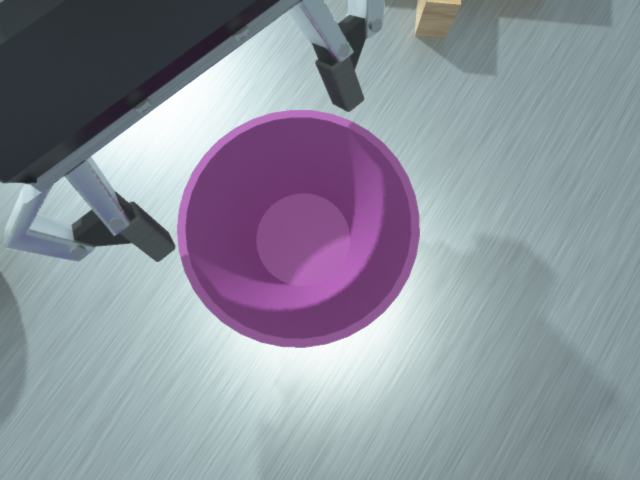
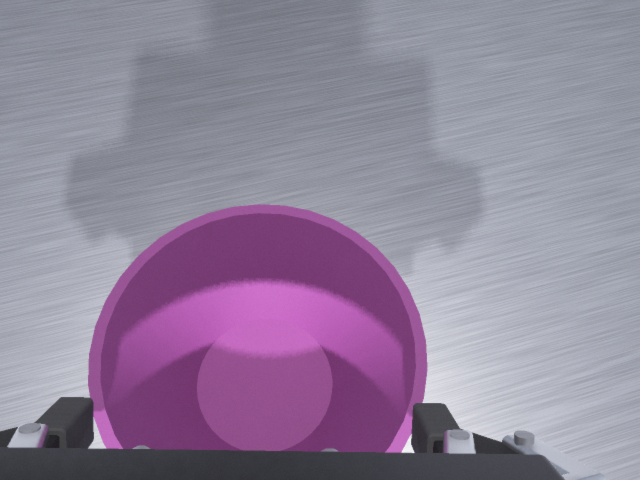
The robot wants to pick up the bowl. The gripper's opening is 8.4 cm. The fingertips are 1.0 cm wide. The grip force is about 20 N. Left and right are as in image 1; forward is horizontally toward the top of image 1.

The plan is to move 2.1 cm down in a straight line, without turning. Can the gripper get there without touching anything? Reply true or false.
false
